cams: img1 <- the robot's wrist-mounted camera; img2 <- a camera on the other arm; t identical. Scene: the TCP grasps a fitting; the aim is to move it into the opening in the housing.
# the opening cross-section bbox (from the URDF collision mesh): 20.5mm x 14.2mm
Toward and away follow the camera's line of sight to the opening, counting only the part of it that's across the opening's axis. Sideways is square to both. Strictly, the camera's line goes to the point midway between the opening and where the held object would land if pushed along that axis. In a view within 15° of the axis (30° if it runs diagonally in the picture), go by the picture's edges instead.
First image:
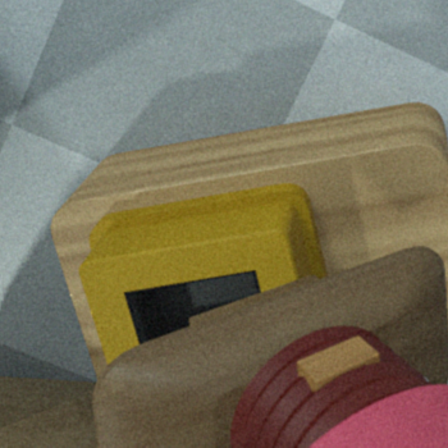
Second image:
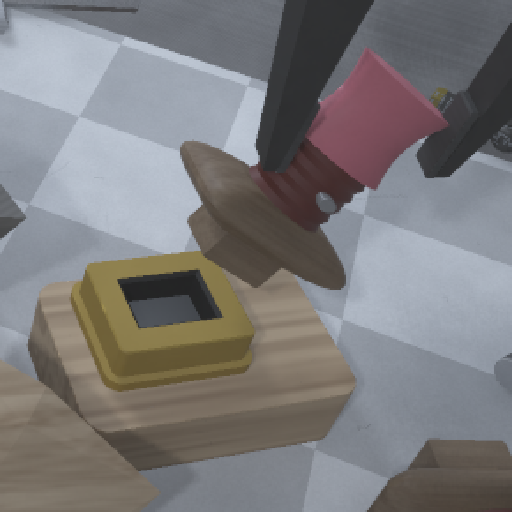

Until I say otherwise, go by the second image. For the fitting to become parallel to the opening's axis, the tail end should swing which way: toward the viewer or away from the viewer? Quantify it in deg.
toward, 24°
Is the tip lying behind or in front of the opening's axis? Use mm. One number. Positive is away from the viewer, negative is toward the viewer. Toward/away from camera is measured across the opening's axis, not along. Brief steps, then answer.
The second image: tip at (220, 254), opening at (169, 298)
The first image: tip at (256, 335), opening at (201, 322)
Let g be the gap along the axis, d the offset away from the second image's camera, and s the offset to the right in the second image
s ≈ 7.8 mm
In the second image it looks 14.3 mm out along the axis: 0.69 g + 0.72 d - 0.02 s = 14.3
In the first image it looks -0.8 mm out along the axis: 0.63 g - 0.78 d + 0.06 s = -0.8
Solving: g = 10.4 mm, d = 10.1 mm
Answer: 10.1
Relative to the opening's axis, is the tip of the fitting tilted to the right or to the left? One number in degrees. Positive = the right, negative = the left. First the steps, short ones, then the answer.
Tip at (220, 254)
50 mm back along its center line: (379, 112)
If it were straight, that would be at (283, 94)
The difference has a component of 102.0 px to the right
At about 4.72 px/mm, that's 102.0 / 4.72 = 21.6 mm
Its tail end leans asin(21.6 / 50) = 26° that way, so its tip points to the left
Answer: -26
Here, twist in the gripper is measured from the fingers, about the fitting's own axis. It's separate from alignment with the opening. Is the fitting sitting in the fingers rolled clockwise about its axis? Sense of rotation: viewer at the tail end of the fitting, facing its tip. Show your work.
Across its tip, its midline runs from (194, 238) to (245, 270)
Square in the fingers, that would run from (194, 237) to (245, 271)
So it's rolled about 2° anticlockwise
Answer: no
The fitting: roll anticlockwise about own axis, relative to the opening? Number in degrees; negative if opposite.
-9
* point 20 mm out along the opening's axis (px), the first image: (163, 414)
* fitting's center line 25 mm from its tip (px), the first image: (332, 420)
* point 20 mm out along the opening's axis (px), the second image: (189, 242)
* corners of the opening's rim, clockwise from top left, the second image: (121, 281), (196, 272), (218, 315), (141, 325)
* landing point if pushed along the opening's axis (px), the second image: (209, 282)
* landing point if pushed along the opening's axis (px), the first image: (268, 294)
